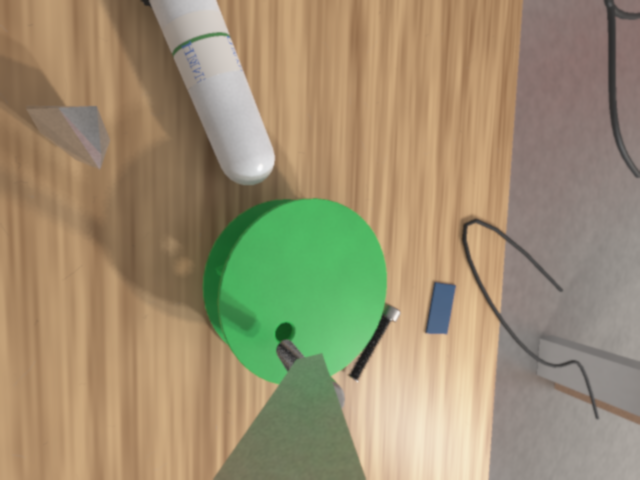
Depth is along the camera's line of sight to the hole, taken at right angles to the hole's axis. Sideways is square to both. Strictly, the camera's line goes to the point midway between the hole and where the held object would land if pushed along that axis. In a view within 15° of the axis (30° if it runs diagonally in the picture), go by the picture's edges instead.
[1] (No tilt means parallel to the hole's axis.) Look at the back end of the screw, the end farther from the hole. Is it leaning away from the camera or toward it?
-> Toward it

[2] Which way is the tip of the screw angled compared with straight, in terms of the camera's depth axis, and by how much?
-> Away from the camera, 10.3°

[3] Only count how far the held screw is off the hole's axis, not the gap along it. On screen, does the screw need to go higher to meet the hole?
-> Yes

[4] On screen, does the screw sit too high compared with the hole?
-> No
